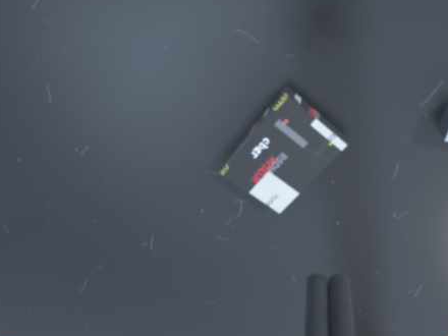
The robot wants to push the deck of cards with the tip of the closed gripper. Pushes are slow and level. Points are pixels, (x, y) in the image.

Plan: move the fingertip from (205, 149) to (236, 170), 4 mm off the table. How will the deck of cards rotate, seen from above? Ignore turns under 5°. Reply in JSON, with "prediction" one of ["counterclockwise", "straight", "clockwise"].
{"prediction": "counterclockwise"}
